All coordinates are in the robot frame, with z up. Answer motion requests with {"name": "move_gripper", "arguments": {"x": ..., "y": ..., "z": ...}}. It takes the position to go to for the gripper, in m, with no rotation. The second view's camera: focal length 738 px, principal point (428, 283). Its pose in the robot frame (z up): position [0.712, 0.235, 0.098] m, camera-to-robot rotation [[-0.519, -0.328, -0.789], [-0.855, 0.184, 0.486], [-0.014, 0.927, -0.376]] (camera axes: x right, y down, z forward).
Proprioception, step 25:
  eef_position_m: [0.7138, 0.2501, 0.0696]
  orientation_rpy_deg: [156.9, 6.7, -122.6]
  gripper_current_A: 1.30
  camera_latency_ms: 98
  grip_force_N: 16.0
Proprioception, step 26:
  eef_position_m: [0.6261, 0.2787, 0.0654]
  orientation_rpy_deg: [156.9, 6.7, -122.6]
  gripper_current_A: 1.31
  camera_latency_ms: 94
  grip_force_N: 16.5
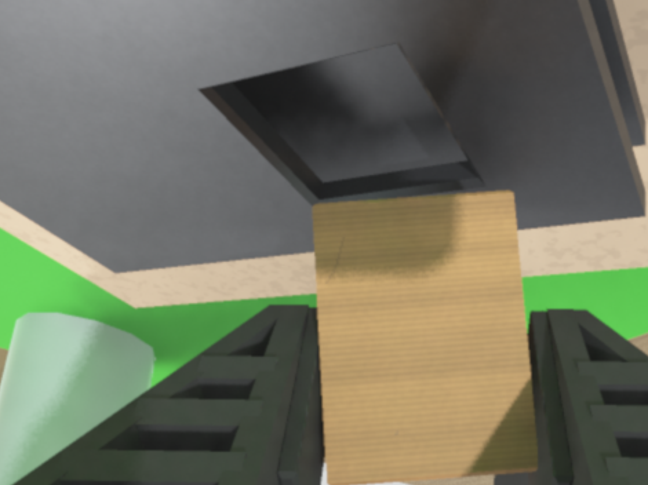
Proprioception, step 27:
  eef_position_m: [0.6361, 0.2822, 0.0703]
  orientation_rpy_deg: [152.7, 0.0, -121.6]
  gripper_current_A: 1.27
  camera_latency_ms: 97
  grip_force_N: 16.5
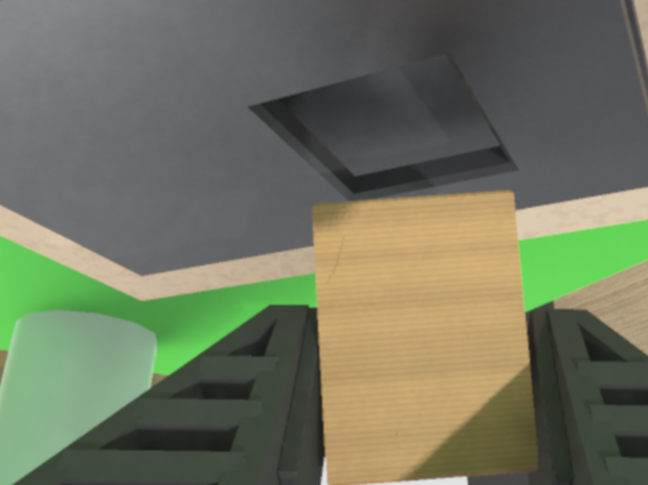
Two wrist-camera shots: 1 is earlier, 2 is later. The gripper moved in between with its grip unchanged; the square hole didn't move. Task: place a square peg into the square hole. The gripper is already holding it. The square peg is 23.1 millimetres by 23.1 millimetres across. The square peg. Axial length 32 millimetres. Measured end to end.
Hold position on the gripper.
{"name": "move_gripper", "arguments": {"x": 0.6361, "y": 0.2822, "z": 0.0703}}
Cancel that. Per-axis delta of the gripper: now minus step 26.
[0.0100, 0.0035, 0.0049]
